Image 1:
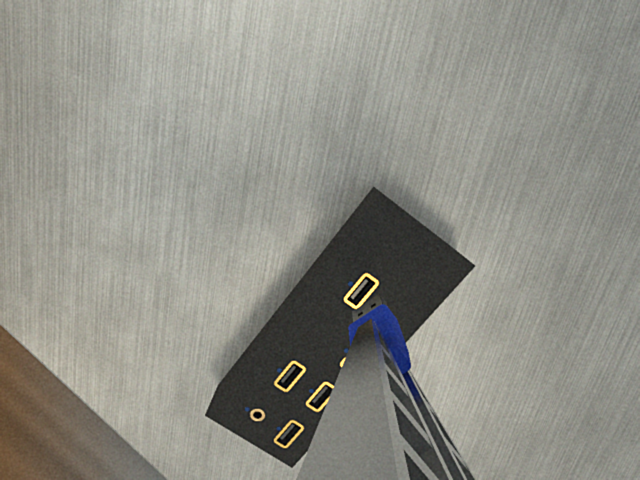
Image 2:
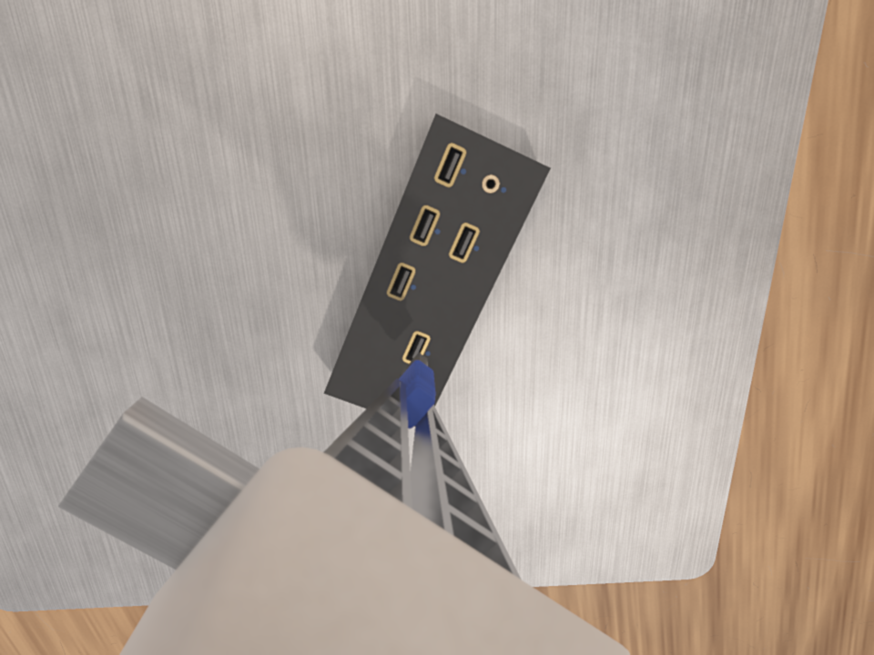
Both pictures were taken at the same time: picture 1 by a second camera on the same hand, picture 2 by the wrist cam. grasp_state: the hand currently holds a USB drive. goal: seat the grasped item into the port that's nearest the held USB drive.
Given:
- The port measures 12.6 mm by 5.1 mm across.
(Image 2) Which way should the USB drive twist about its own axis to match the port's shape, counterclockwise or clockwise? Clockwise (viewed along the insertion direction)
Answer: Counterclockwise
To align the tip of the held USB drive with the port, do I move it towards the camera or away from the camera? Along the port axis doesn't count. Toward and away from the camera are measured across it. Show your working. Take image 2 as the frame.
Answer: Image 2: tip at [413, 366], port at [416, 348]
Image 1: tip at [368, 307], port at [361, 291]
Let g be the gap along the axis, d the offset away from image 2's camera, and s the offset to the right in image 2
s ≈ -0.8 mm
In image 2 it looks 7.0 mm out along the axis: 0.38 g + 0.93 d = 7.0
In image 1 it looks 6.0 mm out along the axis: 0.4 g - 0.79 d - 0.47 s = 6.0
Solving: g = 16.0 mm, d = 1.0 mm
=> Towards
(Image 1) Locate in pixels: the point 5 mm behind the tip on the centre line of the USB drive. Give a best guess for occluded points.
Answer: [370, 313]
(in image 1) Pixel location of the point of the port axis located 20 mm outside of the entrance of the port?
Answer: [367, 314]
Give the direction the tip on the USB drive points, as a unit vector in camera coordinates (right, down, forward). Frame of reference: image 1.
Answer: [0.03, -0.28, 0.96]
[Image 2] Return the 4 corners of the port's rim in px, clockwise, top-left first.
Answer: [416, 333], [427, 337], [416, 363], [404, 359]
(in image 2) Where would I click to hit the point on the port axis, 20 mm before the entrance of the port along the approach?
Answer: [415, 368]
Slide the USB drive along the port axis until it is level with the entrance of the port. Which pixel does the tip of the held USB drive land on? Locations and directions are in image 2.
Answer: [414, 350]
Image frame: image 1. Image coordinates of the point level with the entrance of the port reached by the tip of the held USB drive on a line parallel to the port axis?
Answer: [364, 289]
